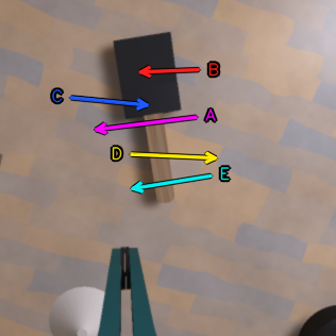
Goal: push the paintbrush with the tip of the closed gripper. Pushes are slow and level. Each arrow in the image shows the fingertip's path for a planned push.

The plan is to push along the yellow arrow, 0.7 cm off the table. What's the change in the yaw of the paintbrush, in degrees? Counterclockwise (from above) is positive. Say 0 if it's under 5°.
39

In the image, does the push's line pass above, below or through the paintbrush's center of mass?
Below it

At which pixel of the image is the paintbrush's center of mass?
[151, 106]
